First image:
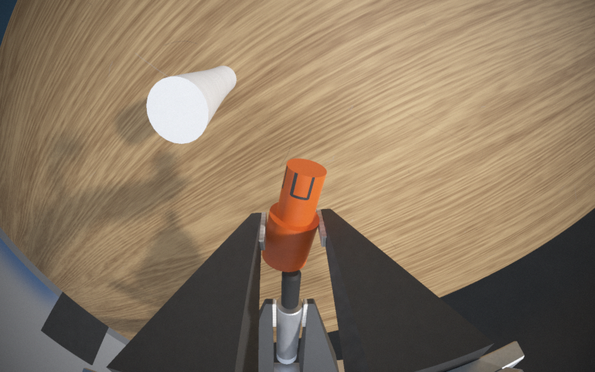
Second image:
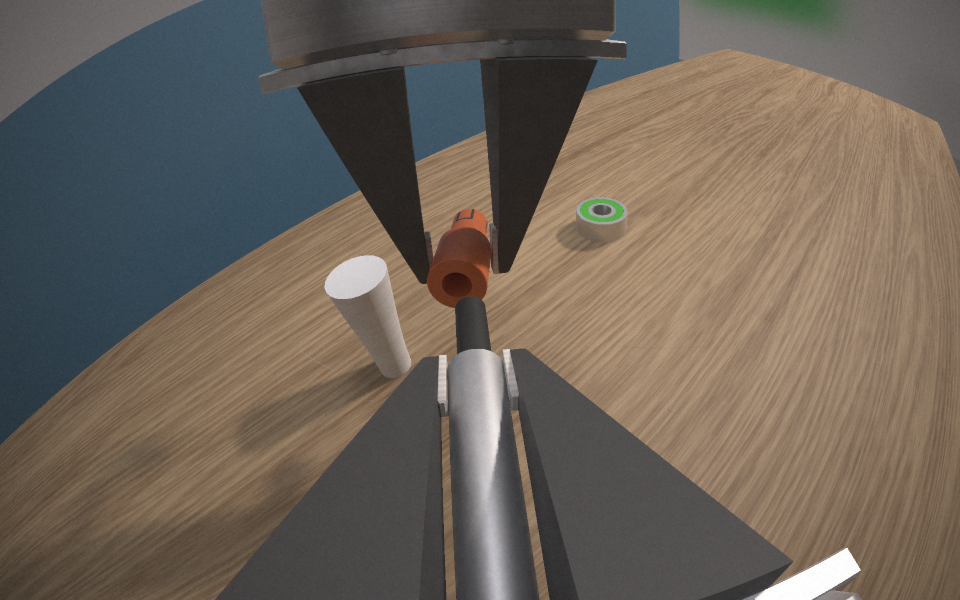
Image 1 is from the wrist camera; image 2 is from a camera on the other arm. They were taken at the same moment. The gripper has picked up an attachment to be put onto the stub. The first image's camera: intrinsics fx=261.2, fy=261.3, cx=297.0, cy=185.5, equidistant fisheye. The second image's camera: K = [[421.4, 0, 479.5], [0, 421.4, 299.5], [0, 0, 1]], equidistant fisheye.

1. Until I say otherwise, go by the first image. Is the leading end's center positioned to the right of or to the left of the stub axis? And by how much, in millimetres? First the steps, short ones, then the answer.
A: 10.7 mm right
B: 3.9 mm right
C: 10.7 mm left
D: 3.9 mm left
Leading end at (284, 255), stub at (291, 271)
Gap along the axis ≈ 11.9 mm
Pushed straight on, it lands at (283, 272)
Its miss has a component of 7.9 px left
Scale that way ≈ 2.01 px/mm
Offset = 7.9 / 2.01 = 3.9 mm
So: D

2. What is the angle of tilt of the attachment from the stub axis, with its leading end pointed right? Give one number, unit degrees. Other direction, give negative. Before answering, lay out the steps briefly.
Leading end at (284, 255)
30 mm back along its center line: (297, 202)
If it were straight, that would be at (286, 201)
The difference has a component of 11.7 px right
At about 2.48 px/mm, that's 11.7 / 2.48 = 4.7 mm
Its rear end leans asin(4.7 / 30) = 9° that way, so its leading end points left
So: -9

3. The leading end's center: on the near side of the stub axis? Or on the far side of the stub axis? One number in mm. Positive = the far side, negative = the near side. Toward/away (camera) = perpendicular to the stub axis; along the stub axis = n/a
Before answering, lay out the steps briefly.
The first image: leading end at (284, 255), stub at (291, 271)
The second image: leading end at (456, 285), stub at (470, 305)
Let g be the gap along the axis, d the offset away from the first image's camera, and s the offset to the right in the first image
s ≈ -3.9 mm
In the first image it looks 7.5 mm out along the axis: 0.67 g + 0.74 d + 0.02 s = 7.5
In the second image it looks 7.6 mm out along the axis: 0.61 g - 0.79 d + 0.05 s = 7.6
Solving: g = 12.0 mm, d = -0.6 mm
So: -0.6

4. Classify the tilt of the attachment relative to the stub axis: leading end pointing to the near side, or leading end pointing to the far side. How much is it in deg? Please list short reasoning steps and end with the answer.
If it were straight, the attachment would be seen about 46° from end-on
It's seen about 47° from end-on
Its rear end leans 47 - 46 = 1° to the far side, so its leading end points to the near side
So: 1° to the near side

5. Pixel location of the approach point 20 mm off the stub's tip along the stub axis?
(293, 242)

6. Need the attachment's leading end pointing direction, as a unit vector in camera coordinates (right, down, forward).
[-0.21, 0.86, 0.47]

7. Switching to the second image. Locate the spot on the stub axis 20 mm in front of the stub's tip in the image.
(467, 272)

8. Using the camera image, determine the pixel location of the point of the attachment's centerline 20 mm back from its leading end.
(463, 255)

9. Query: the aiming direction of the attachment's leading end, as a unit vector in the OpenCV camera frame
[-0.08, 0.61, -0.79]

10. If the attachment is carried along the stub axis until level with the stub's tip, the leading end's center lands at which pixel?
(457, 305)

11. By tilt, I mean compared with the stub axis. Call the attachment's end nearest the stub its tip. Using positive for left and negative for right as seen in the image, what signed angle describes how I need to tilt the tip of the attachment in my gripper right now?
-9°

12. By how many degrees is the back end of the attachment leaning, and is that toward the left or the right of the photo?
9°, toward the right.

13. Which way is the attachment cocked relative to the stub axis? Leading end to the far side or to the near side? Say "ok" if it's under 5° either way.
ok
